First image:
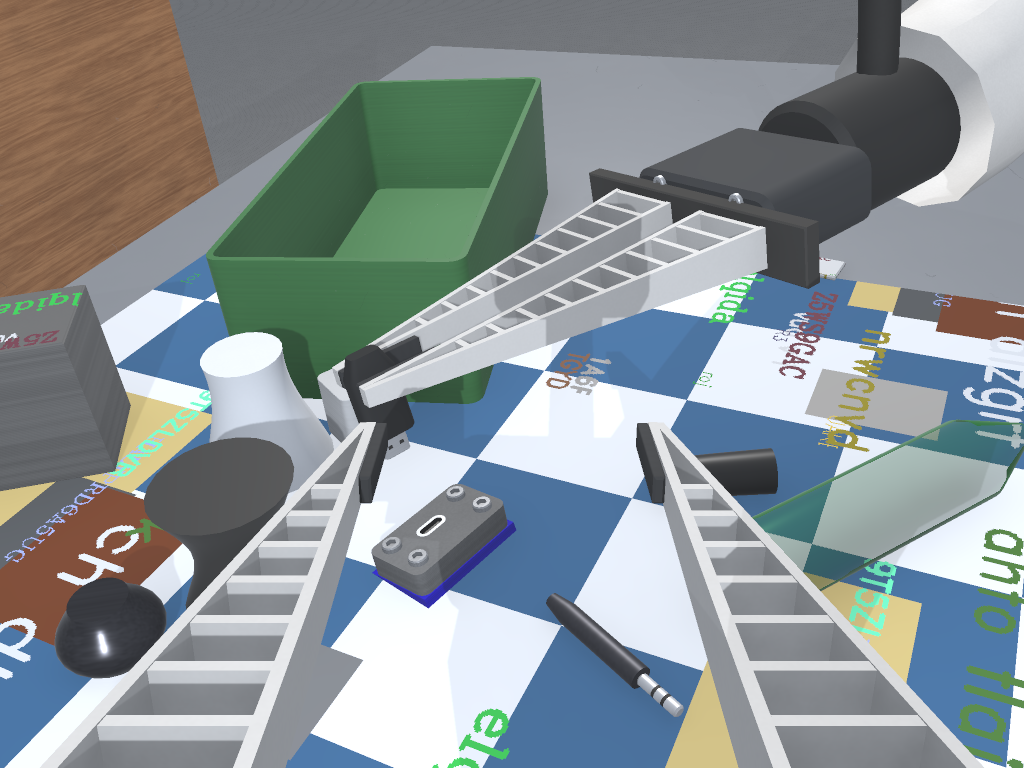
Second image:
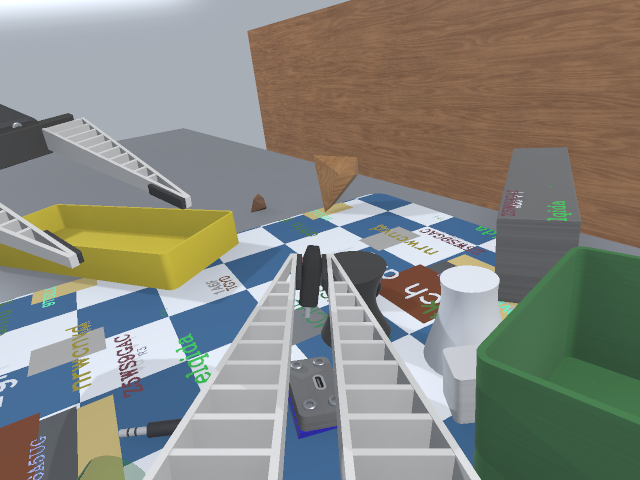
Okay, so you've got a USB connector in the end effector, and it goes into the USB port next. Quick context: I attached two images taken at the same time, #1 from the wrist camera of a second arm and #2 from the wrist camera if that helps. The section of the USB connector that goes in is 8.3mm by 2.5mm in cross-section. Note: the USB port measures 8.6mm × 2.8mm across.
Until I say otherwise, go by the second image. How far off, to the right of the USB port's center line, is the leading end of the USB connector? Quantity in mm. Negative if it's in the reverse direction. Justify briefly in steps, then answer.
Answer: Tip at [306, 313], USB port at [319, 382]
Gap along the axis ≈ 33.3 mm
Pushed straight in, it lands at [307, 373]
Its miss has a component of 12.1 px left
Scale that way ≈ 2.08 px/mm
Offset = 12.1 / 2.08 = 5.8 mm
=> -5.8

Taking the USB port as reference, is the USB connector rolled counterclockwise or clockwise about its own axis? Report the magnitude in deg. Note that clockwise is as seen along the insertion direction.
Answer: clockwise, 14°

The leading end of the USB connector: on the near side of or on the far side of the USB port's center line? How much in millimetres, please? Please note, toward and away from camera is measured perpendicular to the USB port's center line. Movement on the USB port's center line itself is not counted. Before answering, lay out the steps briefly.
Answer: The second image: tip at [306, 313], USB port at [319, 382]
The first image: tip at [397, 452], USB port at [431, 525]
Let g be the gap along the axis, d the offset away from the second image's camera, and s the offset to the right in the second image
s ≈ -5.8 mm
In the second image it looks 29.6 mm out along the axis: 0.78 g + 0.63 d + 0.01 s = 29.6
In the first image it looks -3.5 mm across the axis (right is positive): -0.93 d - 0.37 s = -3.5
Solving: g = 33.1 mm, d = 6.1 mm
=> far side, 6.1 mm

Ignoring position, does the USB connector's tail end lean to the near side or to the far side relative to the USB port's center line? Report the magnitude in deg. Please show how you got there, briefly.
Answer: Tip at [306, 313]
30 mm back along its center line: [313, 253]
If it were straight, that would be at [306, 253]
The difference has a component of 0.6 px to the far side
At about 0.9 px/mm, that's 0.6 / 0.9 = 0.7 mm
Its tail end leans asin(0.7 / 30) = 1° that way, so its tip points to the near side
=> far side, 1°

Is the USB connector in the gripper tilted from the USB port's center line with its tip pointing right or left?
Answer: left

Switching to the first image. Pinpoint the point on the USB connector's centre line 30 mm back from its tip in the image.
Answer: [364, 359]

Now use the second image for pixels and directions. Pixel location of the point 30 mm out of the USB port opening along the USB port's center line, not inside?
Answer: [319, 327]

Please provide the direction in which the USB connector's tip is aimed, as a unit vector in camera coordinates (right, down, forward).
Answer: [-0.09, 0.94, 0.33]

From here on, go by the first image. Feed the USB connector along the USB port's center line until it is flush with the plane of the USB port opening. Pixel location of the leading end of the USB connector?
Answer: [423, 543]
